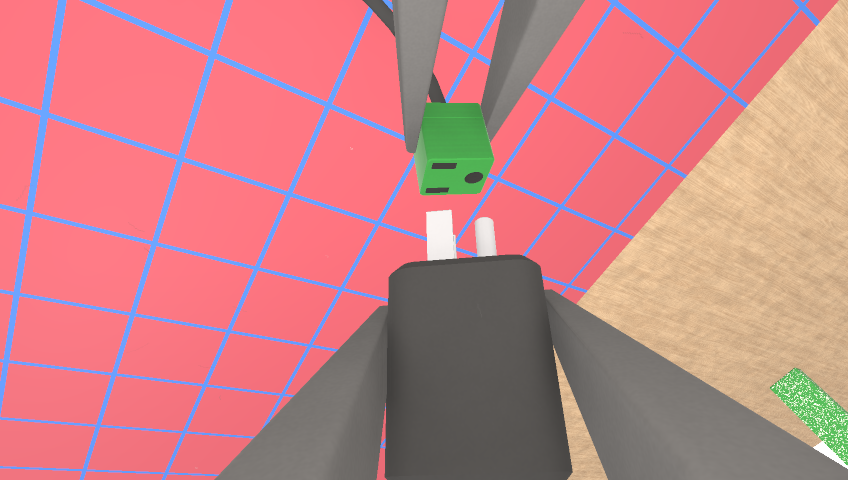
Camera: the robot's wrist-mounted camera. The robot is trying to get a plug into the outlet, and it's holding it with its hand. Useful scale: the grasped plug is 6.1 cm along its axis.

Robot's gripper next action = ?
Swing the plug's rear end 7° right, pivoting on its leading end. Twist it 16° clockwise, as seen from its rear end. Shift the plug 1 mm right and 17 mm to the far side. Then slide it straight in.
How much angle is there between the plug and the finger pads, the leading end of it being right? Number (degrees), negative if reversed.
3
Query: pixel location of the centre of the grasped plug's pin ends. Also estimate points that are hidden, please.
(461, 222)
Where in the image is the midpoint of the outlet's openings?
(456, 178)
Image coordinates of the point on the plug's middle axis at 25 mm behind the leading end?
(467, 314)
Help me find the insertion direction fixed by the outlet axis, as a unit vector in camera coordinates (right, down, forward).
[-0.14, -0.87, 0.48]
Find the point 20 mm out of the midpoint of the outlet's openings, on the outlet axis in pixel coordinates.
(467, 232)
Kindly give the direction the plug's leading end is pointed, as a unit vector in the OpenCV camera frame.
[-0.02, -0.87, 0.48]
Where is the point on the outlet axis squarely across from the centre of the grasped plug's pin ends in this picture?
(471, 249)
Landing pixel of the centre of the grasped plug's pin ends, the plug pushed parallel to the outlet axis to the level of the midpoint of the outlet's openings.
(445, 145)
